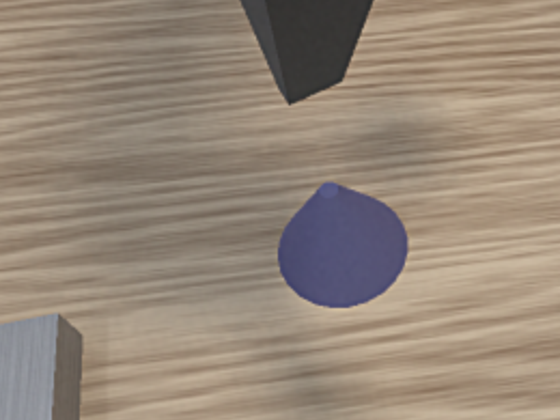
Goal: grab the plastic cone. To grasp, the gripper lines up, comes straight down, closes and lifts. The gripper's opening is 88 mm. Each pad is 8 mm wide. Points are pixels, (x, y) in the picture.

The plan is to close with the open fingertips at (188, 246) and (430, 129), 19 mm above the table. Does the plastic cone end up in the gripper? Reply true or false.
false
